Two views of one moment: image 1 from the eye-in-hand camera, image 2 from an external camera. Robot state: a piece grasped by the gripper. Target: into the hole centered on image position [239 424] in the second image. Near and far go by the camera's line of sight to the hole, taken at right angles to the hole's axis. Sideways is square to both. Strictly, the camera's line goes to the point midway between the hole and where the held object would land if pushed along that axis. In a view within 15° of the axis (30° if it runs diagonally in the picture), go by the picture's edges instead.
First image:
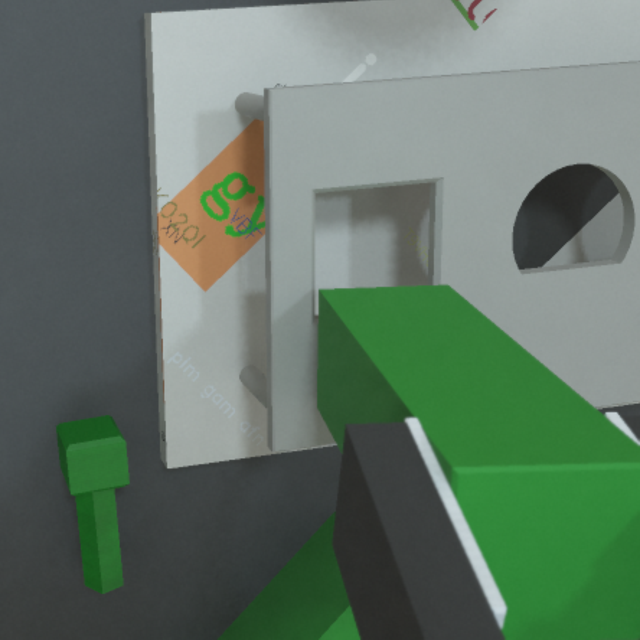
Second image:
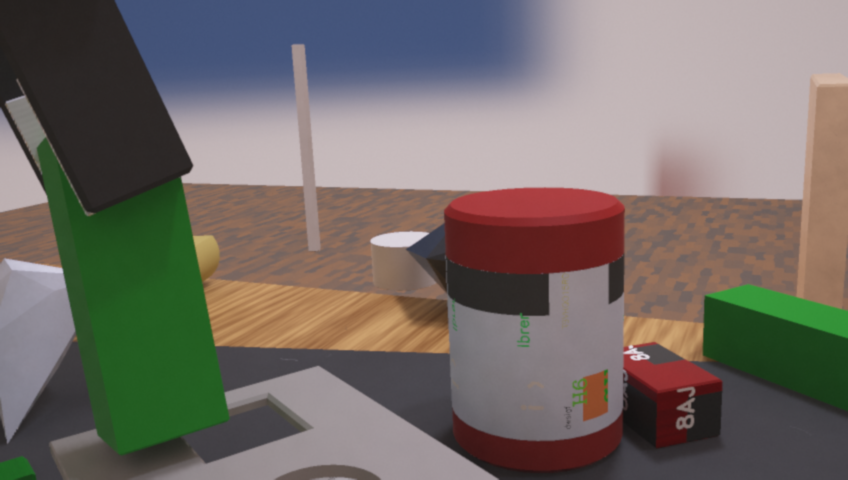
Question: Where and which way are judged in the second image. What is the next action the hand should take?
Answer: Swing the piece's rear end 4.3° right and 11.1° to the near side, pivoting on its tip. Move the piece 17.7 mm right and 3.8 mm to the far side. Then guide it straight in.
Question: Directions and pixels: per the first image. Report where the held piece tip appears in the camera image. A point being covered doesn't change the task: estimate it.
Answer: [380, 346]
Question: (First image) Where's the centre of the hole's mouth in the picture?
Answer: [377, 251]
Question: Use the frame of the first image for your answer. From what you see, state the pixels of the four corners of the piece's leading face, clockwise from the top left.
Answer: [320, 290], [444, 286], [438, 399], [318, 403]
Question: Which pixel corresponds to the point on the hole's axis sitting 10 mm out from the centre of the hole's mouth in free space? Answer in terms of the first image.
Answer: [404, 264]
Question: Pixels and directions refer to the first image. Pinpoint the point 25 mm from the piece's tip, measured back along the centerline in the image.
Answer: [423, 400]
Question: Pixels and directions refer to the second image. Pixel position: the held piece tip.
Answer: [162, 429]
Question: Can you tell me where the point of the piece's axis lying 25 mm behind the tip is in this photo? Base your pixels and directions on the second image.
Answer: [141, 326]
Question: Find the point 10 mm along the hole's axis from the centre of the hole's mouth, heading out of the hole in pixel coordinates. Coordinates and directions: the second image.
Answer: [235, 387]
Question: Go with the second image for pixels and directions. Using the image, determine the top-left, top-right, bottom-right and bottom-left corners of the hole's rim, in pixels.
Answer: [172, 422], [266, 394], [308, 427], [206, 461]
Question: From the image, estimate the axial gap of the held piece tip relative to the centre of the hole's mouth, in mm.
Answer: 4.1
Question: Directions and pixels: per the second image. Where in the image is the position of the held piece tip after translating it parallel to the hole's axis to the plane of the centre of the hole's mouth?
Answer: [164, 445]
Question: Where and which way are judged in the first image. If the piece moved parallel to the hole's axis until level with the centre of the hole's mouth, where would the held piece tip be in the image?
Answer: [370, 339]
